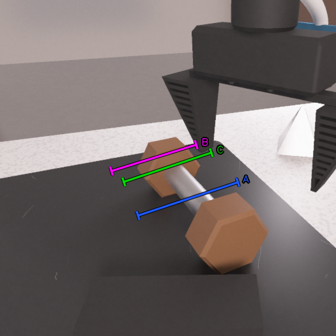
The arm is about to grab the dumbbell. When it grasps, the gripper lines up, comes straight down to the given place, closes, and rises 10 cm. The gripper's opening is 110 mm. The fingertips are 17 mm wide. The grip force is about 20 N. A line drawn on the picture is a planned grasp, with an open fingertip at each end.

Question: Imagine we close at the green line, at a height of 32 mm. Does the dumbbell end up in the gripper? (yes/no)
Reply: no
